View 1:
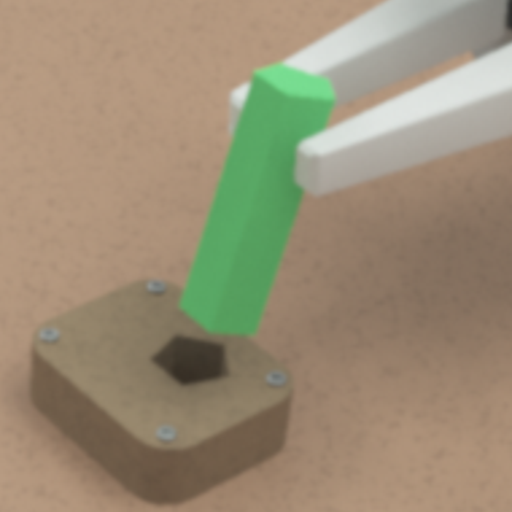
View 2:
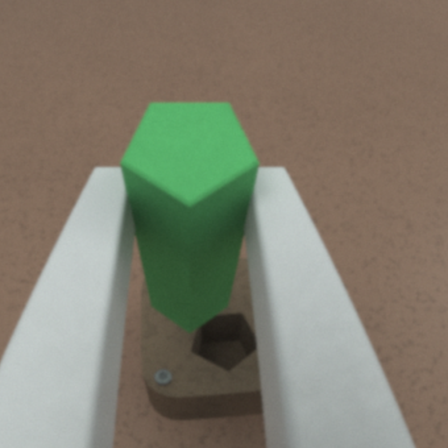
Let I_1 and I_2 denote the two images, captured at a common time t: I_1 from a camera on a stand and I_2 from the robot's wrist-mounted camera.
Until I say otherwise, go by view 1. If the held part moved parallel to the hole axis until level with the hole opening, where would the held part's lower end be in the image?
x=212, y=382
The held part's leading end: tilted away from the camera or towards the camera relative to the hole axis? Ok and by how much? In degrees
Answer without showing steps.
Towards, 11°
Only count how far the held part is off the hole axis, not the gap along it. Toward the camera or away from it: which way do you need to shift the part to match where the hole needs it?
Away
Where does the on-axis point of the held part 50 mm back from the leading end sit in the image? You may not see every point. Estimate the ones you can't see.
x=287, y=111
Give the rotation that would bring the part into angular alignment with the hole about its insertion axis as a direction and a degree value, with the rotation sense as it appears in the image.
anticlockwise 4 deg
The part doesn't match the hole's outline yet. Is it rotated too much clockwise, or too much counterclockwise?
It's rotated too much clockwise.
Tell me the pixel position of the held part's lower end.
x=219, y=317
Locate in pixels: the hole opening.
x=192, y=360
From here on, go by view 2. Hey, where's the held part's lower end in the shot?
x=189, y=295
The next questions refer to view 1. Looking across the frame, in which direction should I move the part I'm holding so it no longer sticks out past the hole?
To the left.
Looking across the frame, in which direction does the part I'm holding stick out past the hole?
To the right.
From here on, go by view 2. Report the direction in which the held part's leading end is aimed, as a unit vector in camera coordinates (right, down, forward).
[0.00, 0.48, 0.88]
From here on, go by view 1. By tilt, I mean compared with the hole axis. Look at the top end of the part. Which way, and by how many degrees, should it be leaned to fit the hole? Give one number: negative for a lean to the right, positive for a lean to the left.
+11°
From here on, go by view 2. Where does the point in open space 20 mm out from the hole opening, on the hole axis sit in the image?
x=227, y=295
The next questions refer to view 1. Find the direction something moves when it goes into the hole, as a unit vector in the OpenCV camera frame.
[0.00, 0.80, 0.60]
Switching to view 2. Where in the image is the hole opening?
x=224, y=339
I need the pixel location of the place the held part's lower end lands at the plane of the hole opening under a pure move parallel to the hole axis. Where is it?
x=191, y=336
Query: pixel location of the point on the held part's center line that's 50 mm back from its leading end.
x=189, y=173
